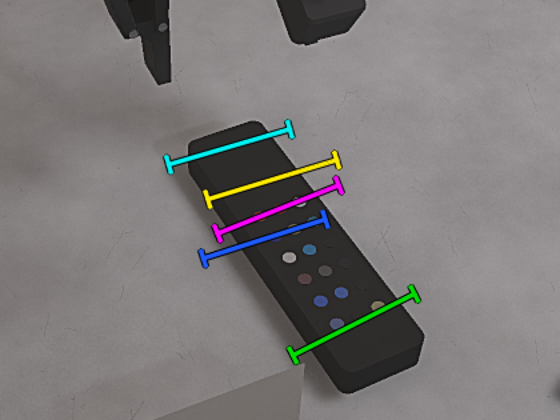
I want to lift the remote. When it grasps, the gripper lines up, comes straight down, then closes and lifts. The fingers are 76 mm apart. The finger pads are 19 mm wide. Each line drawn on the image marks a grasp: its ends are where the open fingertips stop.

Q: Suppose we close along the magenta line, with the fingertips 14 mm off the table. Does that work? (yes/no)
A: yes
